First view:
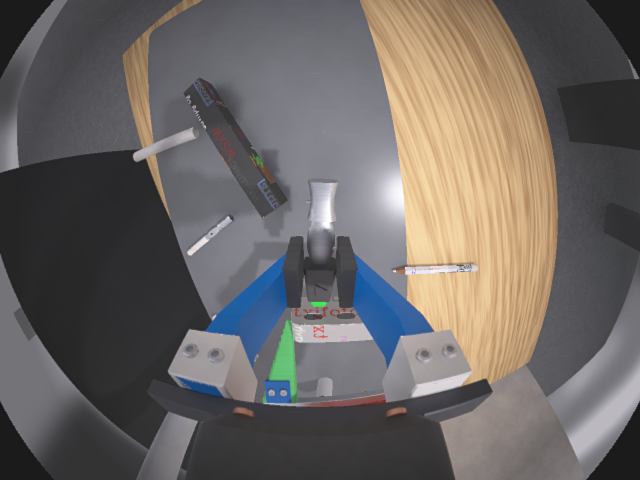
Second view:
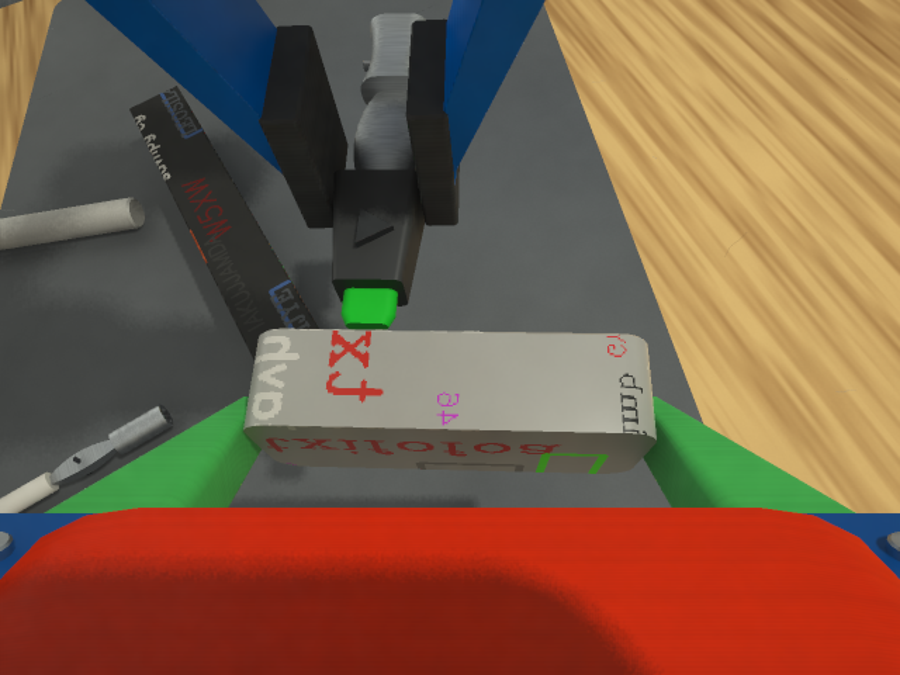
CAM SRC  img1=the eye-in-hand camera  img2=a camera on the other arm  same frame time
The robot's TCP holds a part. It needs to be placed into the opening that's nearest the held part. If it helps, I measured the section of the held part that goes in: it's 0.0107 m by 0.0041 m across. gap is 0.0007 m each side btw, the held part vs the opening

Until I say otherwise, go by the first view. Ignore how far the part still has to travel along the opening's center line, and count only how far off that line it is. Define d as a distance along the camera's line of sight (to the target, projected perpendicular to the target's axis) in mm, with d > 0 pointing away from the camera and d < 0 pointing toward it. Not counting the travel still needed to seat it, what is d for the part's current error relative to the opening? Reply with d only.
4

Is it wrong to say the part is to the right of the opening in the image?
No

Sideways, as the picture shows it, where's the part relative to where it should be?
Too far right
